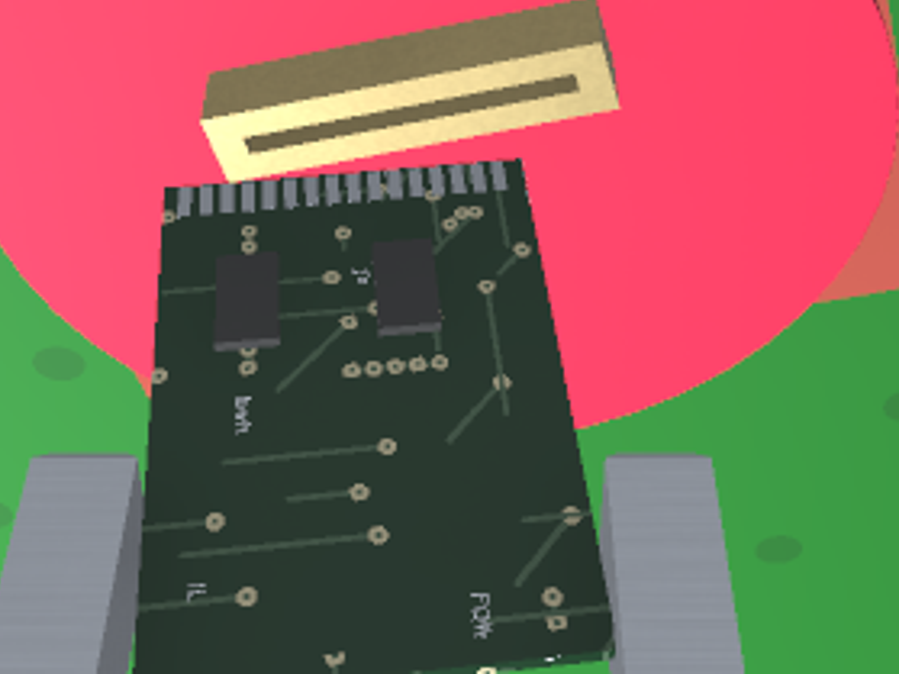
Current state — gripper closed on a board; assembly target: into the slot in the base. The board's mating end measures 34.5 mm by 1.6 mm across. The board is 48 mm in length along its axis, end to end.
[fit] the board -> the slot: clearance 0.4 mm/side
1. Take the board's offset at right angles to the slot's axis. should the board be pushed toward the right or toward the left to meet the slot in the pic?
toward the right
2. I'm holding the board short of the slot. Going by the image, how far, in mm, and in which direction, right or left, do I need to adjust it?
6 mm, right
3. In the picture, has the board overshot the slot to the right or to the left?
It has overshot to the left.
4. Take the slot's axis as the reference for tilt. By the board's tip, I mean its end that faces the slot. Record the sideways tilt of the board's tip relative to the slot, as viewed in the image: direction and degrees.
Left, 6°
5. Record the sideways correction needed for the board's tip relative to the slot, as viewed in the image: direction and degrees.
Right, 6°
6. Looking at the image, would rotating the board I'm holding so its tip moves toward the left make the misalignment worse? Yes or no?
Yes
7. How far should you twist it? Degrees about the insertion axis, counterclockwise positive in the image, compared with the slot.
+15
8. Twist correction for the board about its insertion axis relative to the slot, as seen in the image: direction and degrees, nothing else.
counterclockwise 15°
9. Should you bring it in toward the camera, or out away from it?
Out away from it
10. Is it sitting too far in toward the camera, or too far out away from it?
Too far in toward the camera
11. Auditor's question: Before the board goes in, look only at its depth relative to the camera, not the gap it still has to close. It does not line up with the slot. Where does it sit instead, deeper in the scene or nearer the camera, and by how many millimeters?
Nearer the camera, 1 mm
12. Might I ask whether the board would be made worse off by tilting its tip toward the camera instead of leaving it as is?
No
